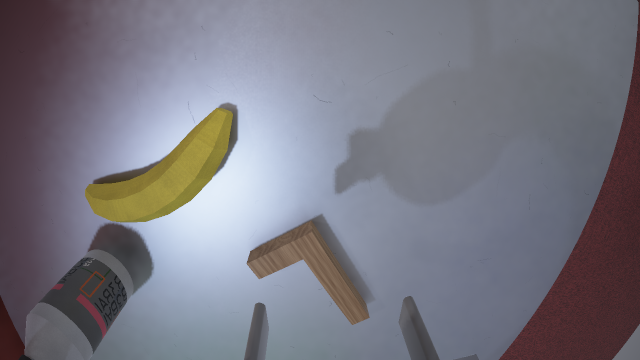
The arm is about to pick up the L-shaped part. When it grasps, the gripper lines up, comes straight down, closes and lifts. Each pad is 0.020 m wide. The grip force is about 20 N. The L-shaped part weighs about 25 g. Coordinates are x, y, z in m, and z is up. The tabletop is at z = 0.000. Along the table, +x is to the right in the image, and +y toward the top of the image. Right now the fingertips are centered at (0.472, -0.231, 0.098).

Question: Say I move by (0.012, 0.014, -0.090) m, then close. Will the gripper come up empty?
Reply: Yes

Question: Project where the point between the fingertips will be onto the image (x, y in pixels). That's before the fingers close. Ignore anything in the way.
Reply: (342, 208)

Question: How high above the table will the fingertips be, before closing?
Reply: 0.007 m

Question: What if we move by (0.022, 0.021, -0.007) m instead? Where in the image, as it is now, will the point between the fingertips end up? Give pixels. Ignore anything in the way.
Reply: (382, 268)
